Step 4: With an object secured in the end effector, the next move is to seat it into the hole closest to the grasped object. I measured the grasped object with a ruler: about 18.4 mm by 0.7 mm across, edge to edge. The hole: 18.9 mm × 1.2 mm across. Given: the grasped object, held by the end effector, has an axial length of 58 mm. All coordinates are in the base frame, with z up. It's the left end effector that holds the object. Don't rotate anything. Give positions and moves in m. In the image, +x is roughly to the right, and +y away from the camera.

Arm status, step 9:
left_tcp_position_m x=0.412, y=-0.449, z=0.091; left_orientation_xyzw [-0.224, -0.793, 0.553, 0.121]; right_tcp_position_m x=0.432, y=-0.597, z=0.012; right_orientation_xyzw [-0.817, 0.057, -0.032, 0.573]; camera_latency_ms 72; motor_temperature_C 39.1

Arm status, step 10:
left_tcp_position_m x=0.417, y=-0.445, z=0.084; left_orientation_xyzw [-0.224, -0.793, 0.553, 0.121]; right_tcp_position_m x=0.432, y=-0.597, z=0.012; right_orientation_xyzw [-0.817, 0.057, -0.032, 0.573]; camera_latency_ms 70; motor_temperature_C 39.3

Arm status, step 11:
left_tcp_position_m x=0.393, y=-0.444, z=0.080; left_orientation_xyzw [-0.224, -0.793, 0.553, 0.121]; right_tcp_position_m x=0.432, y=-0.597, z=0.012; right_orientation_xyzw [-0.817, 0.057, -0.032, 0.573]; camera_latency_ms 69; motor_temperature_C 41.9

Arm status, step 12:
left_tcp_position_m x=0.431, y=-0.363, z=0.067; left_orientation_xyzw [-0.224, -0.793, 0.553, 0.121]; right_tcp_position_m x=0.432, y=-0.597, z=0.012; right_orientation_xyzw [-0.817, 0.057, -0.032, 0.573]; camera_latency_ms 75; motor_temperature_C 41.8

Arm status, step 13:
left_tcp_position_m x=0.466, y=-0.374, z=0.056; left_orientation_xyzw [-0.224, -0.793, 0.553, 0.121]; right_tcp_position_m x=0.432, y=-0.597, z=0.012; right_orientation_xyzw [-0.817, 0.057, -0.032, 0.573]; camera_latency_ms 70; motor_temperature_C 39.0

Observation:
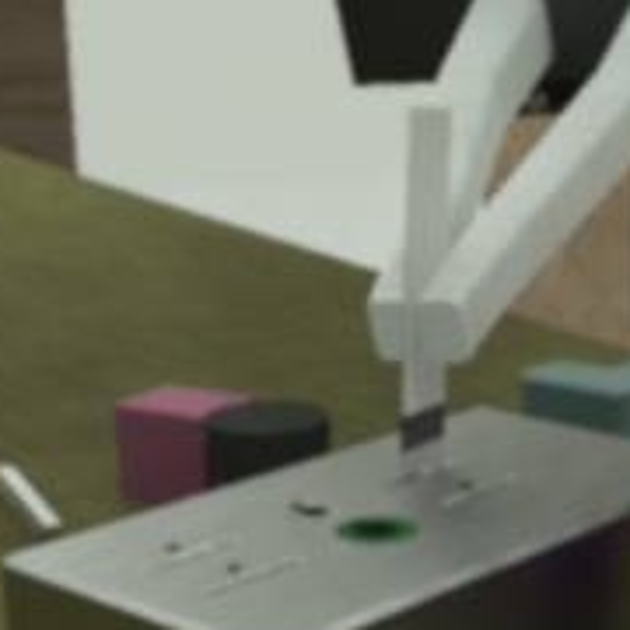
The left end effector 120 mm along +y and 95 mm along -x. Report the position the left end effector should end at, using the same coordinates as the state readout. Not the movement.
x=0.371, y=-0.254, z=0.056
